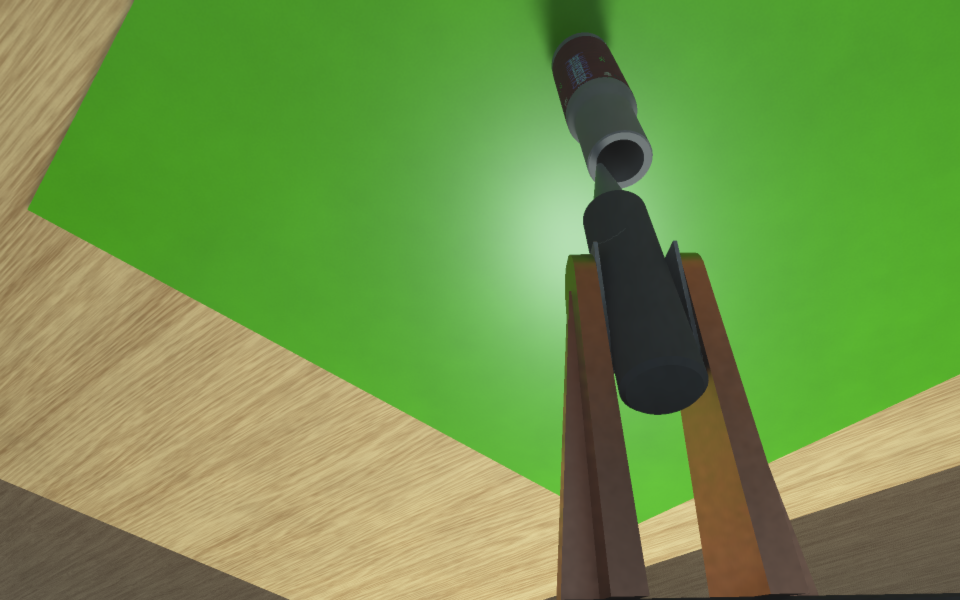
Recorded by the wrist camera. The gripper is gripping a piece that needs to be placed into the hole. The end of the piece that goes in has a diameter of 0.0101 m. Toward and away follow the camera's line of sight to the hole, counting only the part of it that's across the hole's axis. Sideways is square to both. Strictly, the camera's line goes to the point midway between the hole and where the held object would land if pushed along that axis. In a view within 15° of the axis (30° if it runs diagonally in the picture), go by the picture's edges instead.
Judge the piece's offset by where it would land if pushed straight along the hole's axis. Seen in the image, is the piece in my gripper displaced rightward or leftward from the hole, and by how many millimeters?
Leftward, 5.2 mm

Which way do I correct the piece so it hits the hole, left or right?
right

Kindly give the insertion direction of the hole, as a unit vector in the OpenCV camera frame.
[-0.01, -0.66, 0.75]

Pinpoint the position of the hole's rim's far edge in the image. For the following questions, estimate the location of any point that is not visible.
(626,180)

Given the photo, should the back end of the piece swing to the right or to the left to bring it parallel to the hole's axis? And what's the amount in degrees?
1° right

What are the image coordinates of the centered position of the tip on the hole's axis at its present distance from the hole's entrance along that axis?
(621,163)

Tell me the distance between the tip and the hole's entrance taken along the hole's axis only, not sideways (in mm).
1.2

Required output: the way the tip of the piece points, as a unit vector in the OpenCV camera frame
[0.01, -0.66, 0.75]

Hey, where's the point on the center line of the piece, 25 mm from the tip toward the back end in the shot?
(615,219)

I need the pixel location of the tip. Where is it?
(599,166)

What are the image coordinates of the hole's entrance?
(620,161)

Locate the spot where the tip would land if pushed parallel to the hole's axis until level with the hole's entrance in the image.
(599,164)

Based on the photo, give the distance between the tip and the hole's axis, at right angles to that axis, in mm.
5.5
